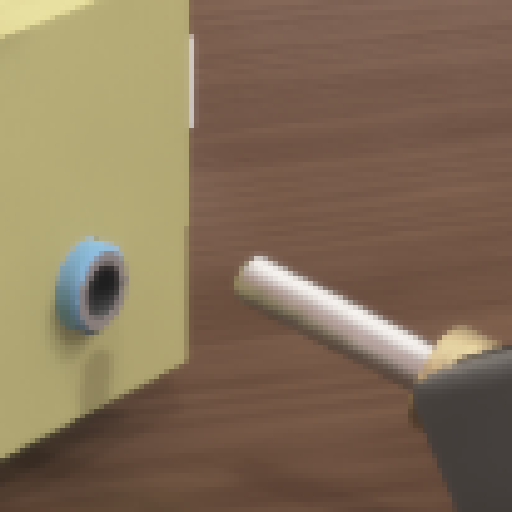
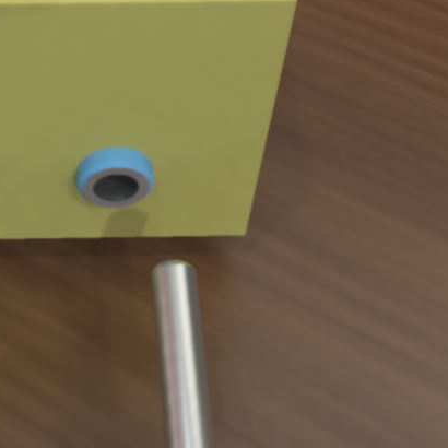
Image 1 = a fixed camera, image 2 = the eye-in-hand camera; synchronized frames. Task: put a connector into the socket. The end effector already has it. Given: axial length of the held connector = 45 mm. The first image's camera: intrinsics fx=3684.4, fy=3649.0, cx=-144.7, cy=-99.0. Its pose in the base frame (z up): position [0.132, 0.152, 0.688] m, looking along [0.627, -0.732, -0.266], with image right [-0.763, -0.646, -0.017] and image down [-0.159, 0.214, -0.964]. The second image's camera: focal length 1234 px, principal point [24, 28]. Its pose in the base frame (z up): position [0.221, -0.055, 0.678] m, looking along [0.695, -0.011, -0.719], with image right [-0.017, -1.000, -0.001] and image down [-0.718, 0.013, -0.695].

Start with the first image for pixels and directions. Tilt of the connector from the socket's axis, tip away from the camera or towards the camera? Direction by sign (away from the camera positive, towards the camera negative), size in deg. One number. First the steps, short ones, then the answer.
If it were straight, the connector would be seen about 58° from end-on
It's seen about 65° from end-on
Its tail end leans 65 - 58 = 7° away from the camera, so its tip points towards the camera
Answer: -7
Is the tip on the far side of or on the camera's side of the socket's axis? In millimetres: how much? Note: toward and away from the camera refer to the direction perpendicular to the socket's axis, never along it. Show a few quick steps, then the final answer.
The first image: tip at [245, 276], socket at [103, 290]
The second image: tip at [172, 265], socket at [115, 187]
Let g be the gap along the axis, d the offset away from the first image's camera, and s the offset downward in the first image
s ≈ -4.0 mm
In the first image it looks 10.2 mm out along the axis: 0.83 g + 0.55 d = 10.2
In the second image it looks 4.4 mm across the axis (right is positive): 0.85 d - 0.52 s = 4.4
Solving: g = 10.5 mm, d = 2.7 mm
Answer: far side, 2.7 mm
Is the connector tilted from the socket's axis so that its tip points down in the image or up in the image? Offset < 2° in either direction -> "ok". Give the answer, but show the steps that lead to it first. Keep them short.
Tip at [245, 276]
10 mm back along its center line: [352, 331]
If it were straight, that would be at [355, 305]
The difference has a component of 26.2 px down in the image
At about 13.15 px/mm, that's 26.2 / 13.15 = 2.0 mm
Its tail end leans asin(2.0 / 10) = 12° that way, so its tip points up in the image
Answer: up
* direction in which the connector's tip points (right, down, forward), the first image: [-0.75, -0.37, 0.54]
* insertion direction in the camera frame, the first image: [-0.76, -0.16, 0.63]
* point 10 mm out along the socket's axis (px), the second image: [123, 276]
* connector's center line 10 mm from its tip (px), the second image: [183, 378]
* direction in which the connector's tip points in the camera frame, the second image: [-0.03, -0.86, 0.51]
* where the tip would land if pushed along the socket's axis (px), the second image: [161, 171]
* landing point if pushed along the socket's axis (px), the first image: [135, 246]
